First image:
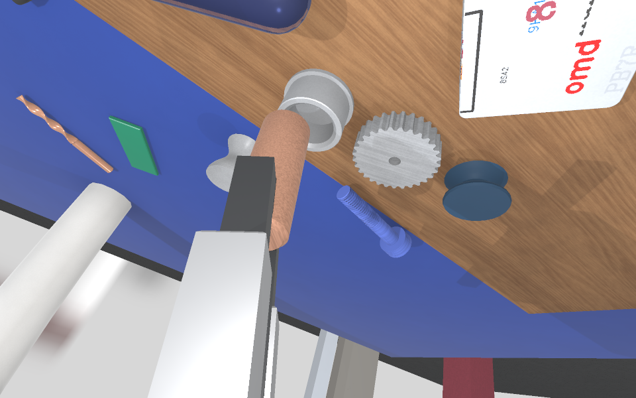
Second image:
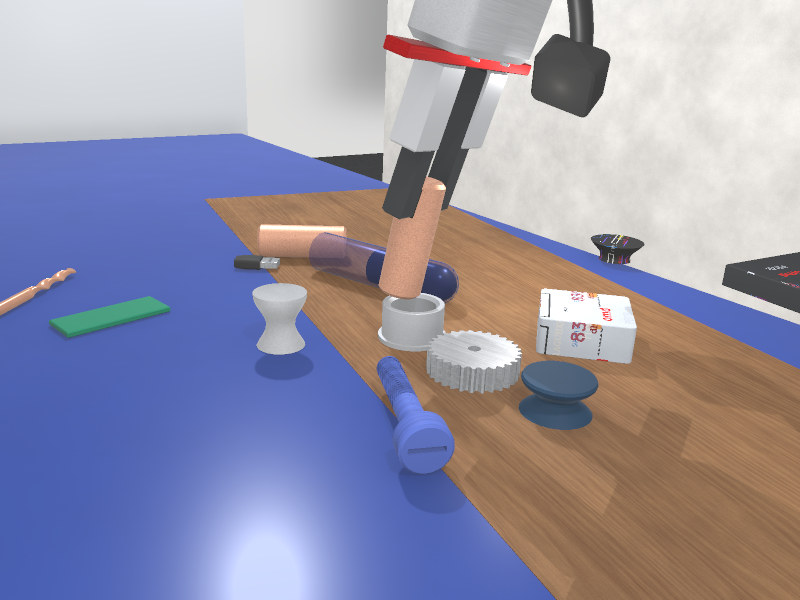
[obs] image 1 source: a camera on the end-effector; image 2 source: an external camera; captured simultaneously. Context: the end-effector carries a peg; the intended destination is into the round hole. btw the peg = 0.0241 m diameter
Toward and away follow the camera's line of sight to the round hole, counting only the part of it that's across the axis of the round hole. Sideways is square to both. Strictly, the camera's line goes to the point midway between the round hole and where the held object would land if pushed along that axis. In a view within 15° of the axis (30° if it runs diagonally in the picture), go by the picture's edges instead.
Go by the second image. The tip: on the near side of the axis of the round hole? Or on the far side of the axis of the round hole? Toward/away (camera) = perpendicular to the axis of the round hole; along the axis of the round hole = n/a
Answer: far side
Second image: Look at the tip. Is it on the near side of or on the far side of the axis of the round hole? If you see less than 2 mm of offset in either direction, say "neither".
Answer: far side
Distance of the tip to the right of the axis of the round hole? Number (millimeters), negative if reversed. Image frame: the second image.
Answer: -8.6
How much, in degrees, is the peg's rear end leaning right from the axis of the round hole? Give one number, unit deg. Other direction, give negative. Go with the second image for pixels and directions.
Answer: 10.1
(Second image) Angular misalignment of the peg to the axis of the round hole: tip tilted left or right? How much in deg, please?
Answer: left, 10.1 degrees
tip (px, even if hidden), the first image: (287, 128)
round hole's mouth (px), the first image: (308, 127)
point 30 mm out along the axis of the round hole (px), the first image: (289, 170)
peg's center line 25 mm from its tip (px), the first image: (277, 162)
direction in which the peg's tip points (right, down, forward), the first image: [0.11, -0.76, 0.64]
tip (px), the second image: (398, 292)
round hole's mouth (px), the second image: (413, 302)
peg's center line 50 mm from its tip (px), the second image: (418, 207)
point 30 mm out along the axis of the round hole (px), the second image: (416, 250)
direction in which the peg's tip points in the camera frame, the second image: [-0.21, 0.91, 0.35]
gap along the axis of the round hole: 3.9 mm
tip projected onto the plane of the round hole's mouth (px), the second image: (398, 298)
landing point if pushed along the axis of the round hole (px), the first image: (289, 123)
